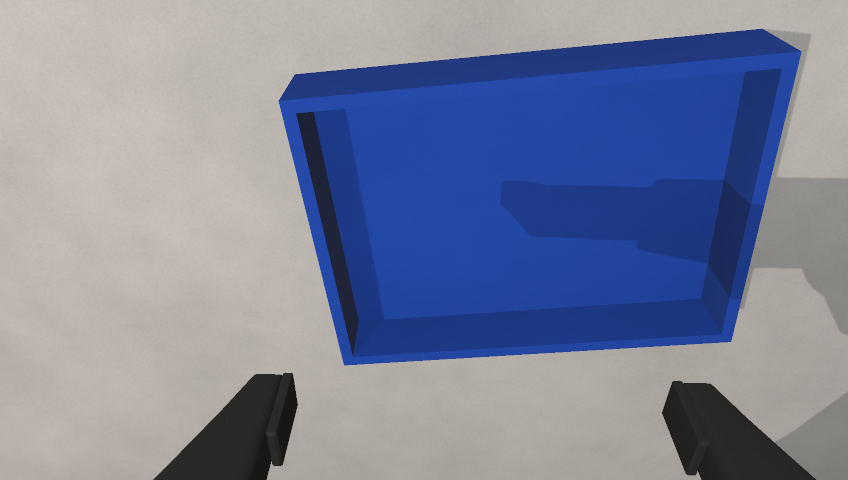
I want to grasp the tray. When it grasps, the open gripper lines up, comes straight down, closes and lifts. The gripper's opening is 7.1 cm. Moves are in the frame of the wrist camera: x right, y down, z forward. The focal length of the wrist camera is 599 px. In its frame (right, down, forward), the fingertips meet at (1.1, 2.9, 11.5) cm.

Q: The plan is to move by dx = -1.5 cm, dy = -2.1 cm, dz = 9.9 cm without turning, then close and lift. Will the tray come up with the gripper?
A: Yes.

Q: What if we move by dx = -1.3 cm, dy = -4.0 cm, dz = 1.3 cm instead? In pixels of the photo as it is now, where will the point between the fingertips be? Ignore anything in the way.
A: (414, 188)

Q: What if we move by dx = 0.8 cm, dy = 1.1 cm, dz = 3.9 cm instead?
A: (496, 396)

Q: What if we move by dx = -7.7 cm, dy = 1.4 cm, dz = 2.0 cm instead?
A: (129, 430)

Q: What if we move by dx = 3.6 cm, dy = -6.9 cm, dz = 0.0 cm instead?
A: (667, 34)
